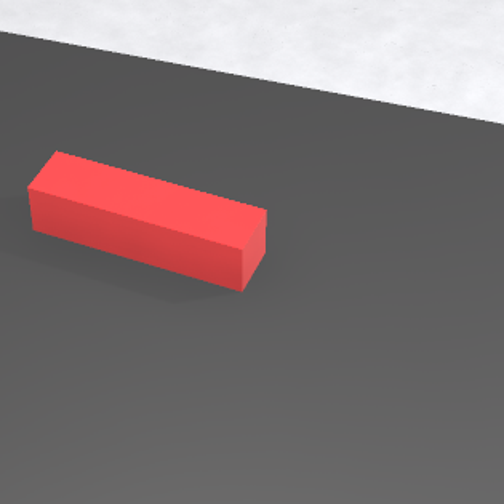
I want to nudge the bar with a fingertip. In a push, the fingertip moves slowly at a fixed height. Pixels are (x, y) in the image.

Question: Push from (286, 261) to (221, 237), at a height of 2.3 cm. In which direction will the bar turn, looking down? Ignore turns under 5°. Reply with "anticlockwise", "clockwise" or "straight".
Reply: straight
